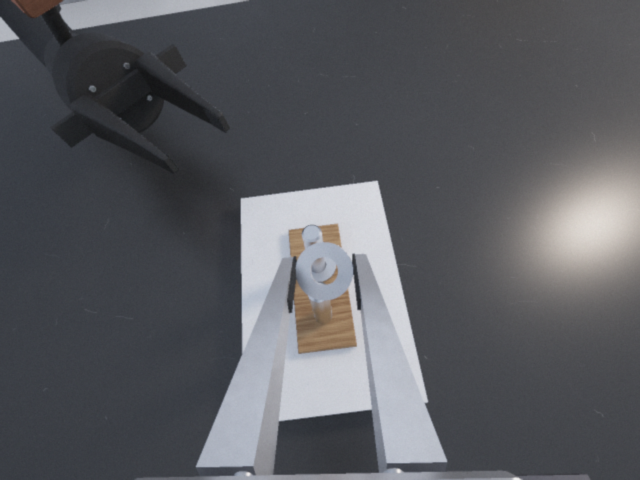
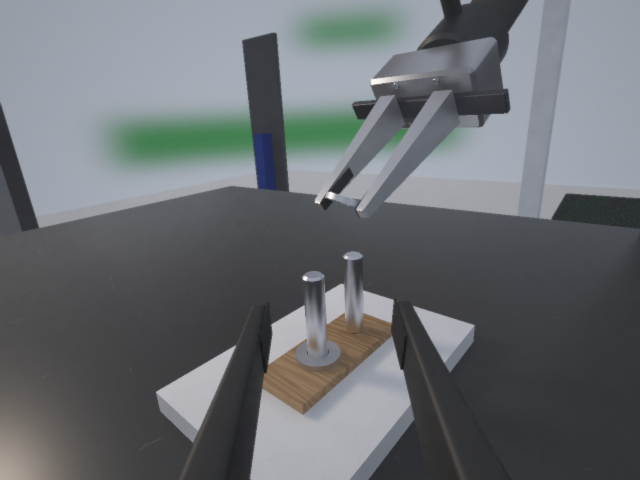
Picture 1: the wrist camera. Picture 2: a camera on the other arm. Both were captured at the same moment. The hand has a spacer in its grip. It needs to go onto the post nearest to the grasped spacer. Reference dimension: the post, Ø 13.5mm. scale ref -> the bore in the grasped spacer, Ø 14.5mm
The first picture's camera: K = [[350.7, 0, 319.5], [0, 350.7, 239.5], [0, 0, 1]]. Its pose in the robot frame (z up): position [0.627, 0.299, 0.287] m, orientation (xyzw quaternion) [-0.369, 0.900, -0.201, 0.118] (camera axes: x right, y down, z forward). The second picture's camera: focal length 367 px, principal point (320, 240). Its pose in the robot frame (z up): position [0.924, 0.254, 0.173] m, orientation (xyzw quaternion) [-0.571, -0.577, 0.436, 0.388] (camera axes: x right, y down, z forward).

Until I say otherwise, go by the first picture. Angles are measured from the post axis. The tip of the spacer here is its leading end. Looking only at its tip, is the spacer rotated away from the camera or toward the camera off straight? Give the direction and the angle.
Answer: Away from the camera, 24°
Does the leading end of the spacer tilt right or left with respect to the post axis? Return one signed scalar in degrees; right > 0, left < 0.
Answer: 8
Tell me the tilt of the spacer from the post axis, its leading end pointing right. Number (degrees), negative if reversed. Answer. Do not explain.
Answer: 8
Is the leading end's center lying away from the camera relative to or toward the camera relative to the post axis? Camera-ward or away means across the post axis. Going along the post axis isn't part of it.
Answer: toward
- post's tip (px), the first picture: (318, 291)
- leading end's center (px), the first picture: (324, 270)
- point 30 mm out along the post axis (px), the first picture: (314, 273)
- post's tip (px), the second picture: (352, 254)
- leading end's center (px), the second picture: (345, 204)
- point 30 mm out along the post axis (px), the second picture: (351, 212)
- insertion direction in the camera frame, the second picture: [0.05, 0.95, 0.32]
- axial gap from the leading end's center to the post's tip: 34 mm
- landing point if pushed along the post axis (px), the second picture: (347, 252)
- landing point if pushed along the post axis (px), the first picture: (327, 291)
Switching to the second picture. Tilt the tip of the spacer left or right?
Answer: Right
